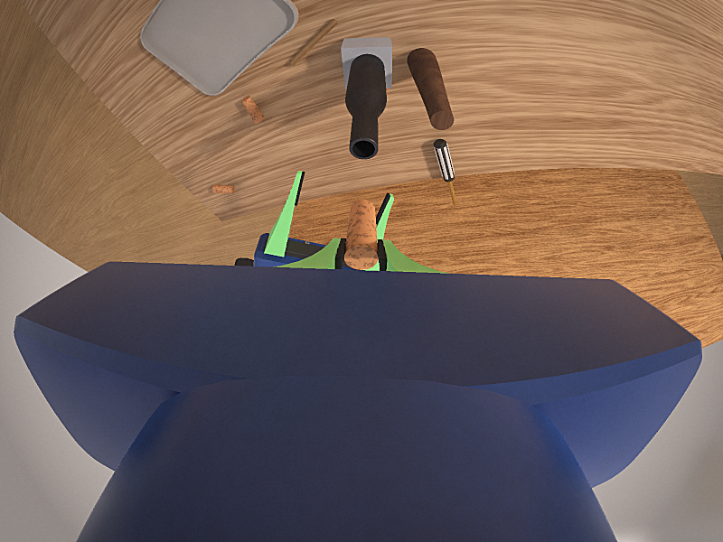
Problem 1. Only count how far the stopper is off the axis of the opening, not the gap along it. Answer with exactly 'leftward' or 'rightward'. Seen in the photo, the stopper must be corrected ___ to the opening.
leftward

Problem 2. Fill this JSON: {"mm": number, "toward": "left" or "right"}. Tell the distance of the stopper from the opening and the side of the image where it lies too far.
{"mm": 1.1, "toward": "right"}

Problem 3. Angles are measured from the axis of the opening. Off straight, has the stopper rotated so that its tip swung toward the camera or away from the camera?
Away from the camera
